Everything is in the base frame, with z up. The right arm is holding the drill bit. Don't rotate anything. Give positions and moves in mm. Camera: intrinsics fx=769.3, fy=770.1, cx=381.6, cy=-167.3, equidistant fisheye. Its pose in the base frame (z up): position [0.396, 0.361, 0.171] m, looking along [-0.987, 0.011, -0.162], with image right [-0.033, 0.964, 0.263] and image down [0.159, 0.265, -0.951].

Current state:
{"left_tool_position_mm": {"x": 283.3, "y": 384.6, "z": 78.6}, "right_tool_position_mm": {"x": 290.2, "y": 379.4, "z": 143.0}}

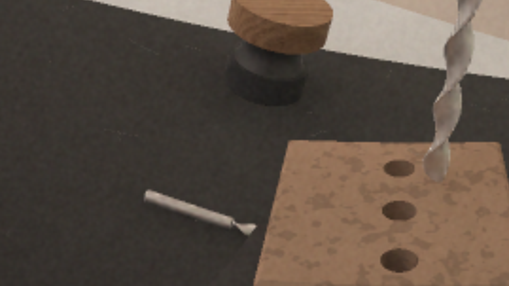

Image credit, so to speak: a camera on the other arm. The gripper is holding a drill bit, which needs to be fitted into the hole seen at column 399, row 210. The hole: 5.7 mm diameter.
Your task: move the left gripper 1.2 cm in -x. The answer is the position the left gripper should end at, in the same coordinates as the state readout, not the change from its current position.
{"x": 271.3, "y": 384.6, "z": 78.6}
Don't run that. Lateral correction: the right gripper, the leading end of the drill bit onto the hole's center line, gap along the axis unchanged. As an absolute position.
{"x": 297.6, "y": 374.0, "z": 141.5}
